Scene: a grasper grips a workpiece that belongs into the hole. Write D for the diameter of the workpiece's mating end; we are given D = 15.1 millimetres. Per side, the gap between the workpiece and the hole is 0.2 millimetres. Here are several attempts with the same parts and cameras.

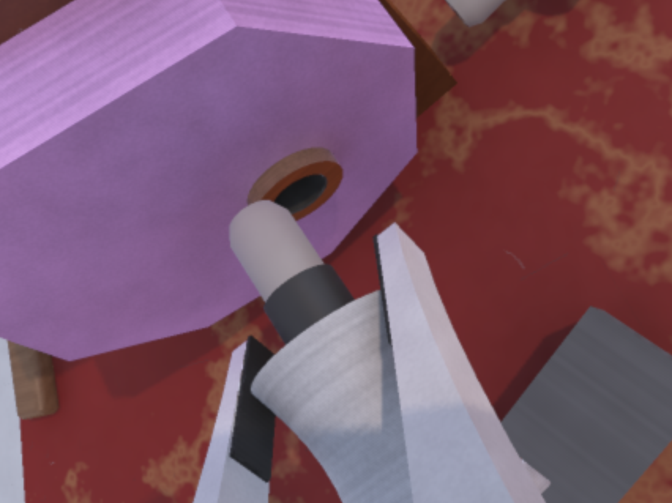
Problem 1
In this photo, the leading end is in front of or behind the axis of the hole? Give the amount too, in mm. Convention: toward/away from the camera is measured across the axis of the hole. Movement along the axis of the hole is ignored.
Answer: In front, 23.5 mm

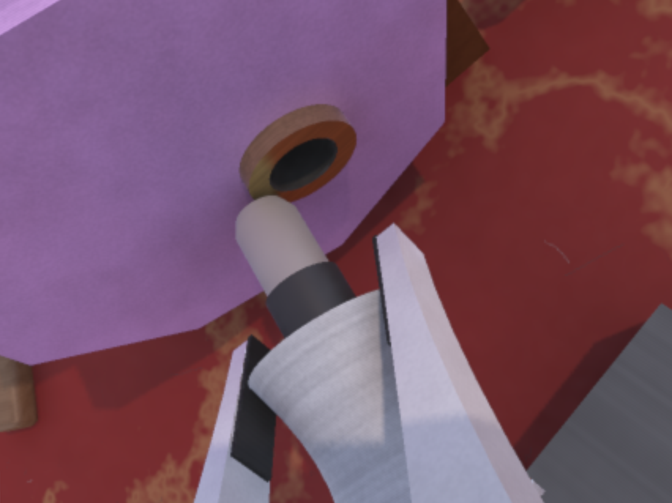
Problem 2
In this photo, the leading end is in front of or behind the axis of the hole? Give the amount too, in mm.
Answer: Behind, 6.1 mm

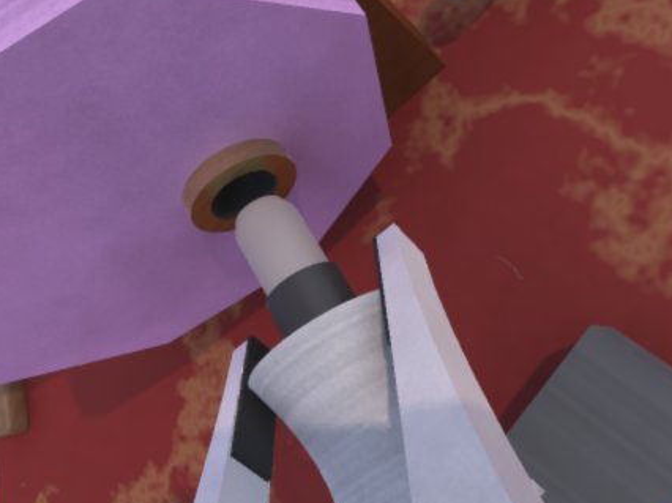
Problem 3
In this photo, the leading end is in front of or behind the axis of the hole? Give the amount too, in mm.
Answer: Behind, 1.7 mm

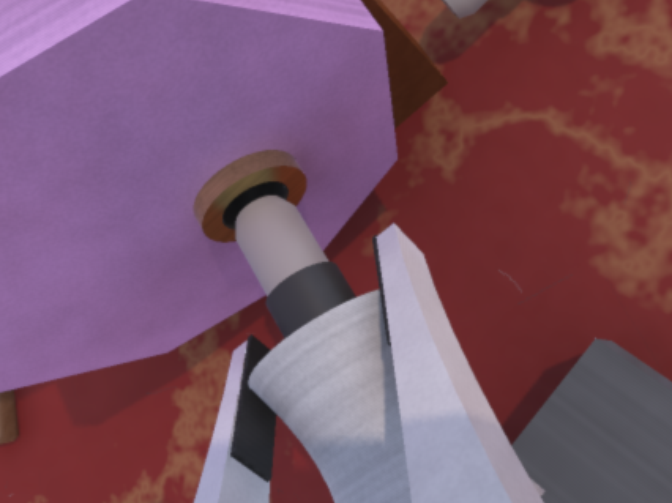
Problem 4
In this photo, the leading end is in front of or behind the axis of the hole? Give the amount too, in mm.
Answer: 0.0 mm

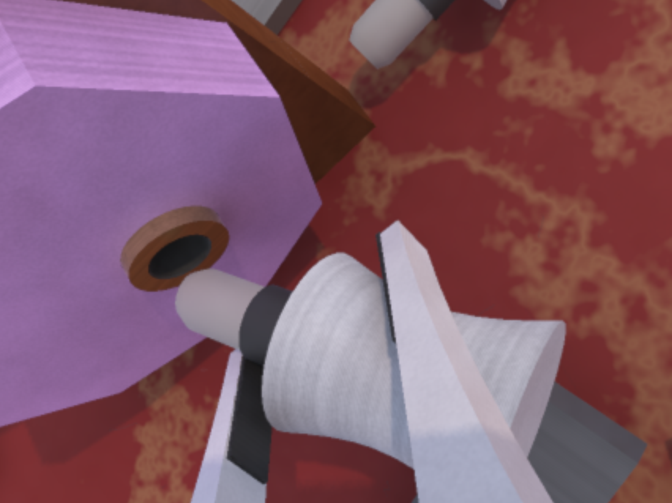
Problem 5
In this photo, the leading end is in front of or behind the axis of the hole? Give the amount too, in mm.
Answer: In front, 0.3 mm

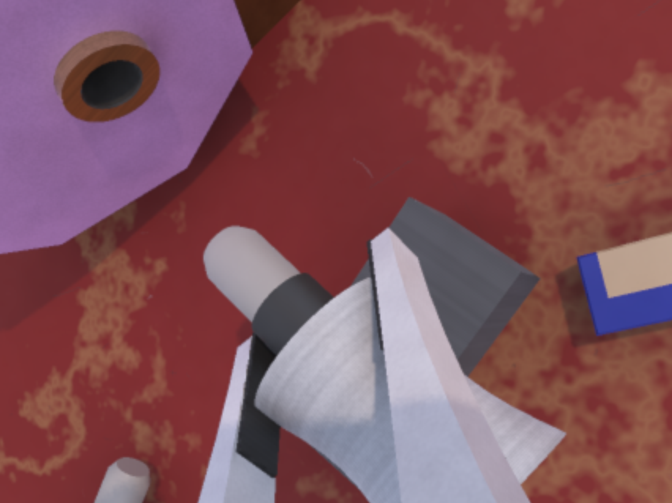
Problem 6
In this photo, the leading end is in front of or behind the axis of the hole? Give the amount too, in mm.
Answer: In front, 4.3 mm

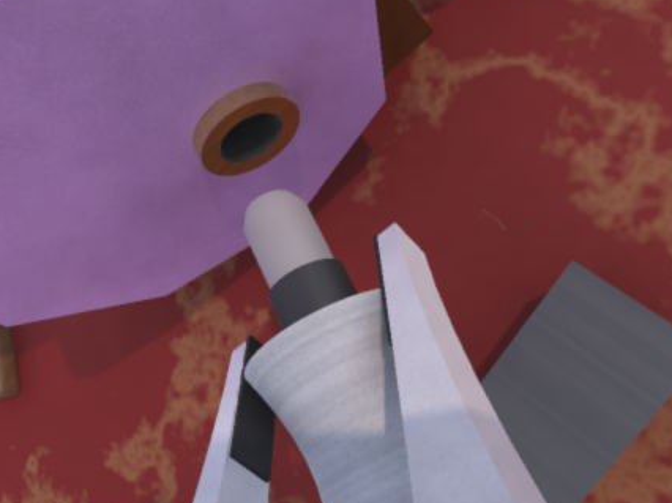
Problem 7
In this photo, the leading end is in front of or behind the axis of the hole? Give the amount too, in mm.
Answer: In front, 3.0 mm
